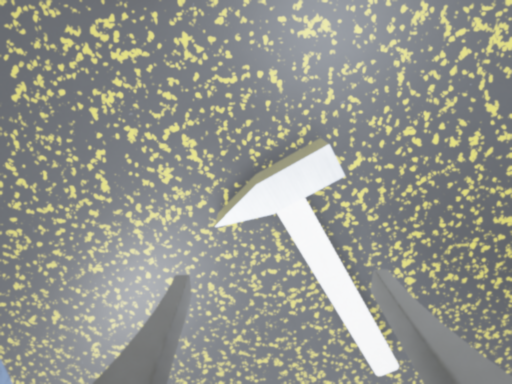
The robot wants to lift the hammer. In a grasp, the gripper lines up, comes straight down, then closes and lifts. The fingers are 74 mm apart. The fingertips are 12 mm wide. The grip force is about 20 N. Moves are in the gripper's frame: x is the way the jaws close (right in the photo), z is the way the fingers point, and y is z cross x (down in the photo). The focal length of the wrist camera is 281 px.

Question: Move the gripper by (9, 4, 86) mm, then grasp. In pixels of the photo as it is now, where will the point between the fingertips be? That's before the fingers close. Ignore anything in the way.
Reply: (281, 207)

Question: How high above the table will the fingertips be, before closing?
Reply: 28 mm

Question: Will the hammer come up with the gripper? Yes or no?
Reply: No
